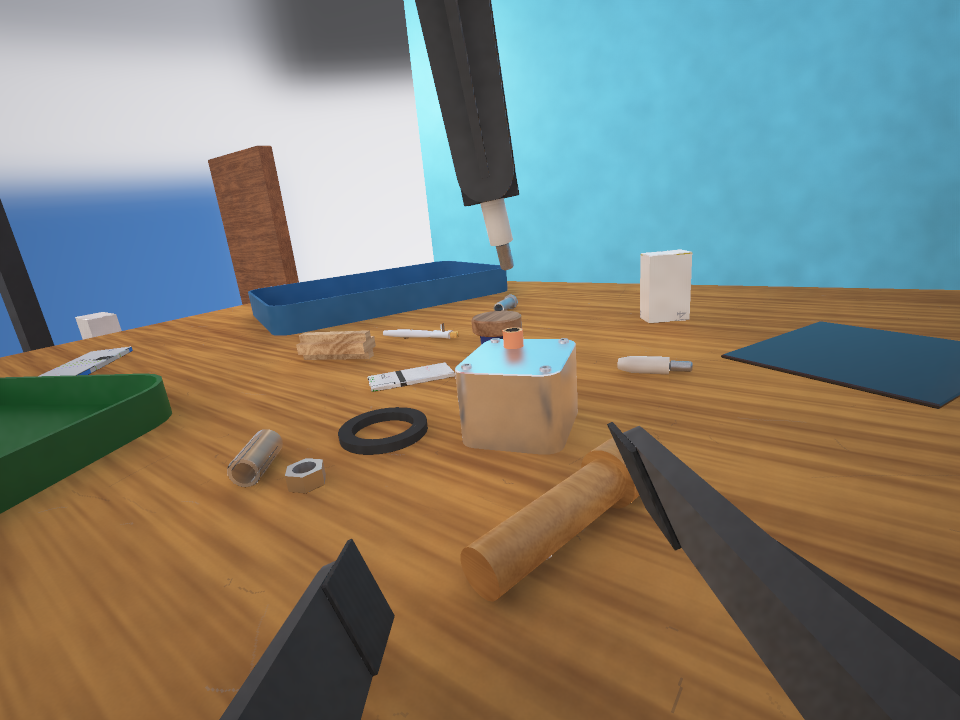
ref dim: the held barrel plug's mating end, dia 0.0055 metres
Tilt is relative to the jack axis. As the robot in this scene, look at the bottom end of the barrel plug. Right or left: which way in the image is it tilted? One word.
right

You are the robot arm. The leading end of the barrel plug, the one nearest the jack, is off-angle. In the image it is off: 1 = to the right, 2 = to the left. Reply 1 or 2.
1

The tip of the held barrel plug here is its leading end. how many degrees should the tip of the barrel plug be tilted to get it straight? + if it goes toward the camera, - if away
+10°

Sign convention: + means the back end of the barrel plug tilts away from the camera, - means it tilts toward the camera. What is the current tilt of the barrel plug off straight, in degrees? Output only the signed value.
-10

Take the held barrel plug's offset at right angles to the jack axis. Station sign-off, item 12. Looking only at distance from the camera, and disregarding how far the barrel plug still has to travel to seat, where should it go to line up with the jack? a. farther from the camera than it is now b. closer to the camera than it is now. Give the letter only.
a

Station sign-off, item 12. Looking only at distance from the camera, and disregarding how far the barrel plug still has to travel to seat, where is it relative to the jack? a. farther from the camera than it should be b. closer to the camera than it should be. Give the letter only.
b

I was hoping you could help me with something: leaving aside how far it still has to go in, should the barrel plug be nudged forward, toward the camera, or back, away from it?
back
